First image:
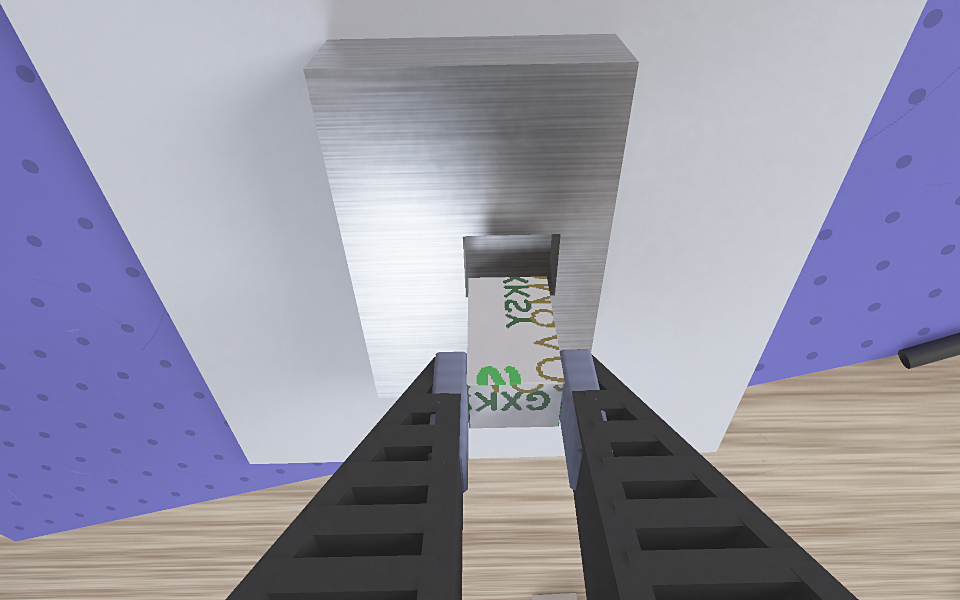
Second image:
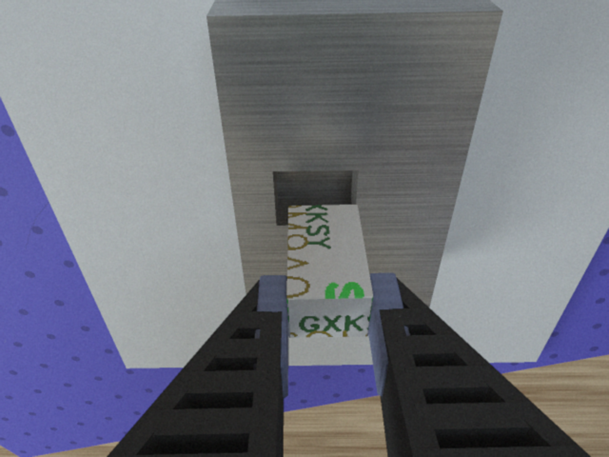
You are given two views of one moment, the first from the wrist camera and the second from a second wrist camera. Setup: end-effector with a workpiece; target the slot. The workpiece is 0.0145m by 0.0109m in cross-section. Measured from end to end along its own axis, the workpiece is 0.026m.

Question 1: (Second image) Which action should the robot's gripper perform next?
It's lined up and straight, so guide it straight in.
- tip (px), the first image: (507, 298)
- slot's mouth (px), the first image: (511, 267)
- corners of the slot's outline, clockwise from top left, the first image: (462, 236), (560, 234), (555, 295), (465, 297)
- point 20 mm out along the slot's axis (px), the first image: (517, 334)
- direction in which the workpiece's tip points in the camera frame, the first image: [-0.01, -0.64, 0.77]
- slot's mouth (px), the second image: (315, 199)
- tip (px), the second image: (322, 224)
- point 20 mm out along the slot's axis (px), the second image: (318, 258)
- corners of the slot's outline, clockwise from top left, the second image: (272, 171), (358, 170), (354, 224), (276, 225)
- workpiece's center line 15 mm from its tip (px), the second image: (326, 273)
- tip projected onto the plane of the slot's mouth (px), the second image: (321, 198)
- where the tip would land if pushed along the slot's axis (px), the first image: (504, 268)
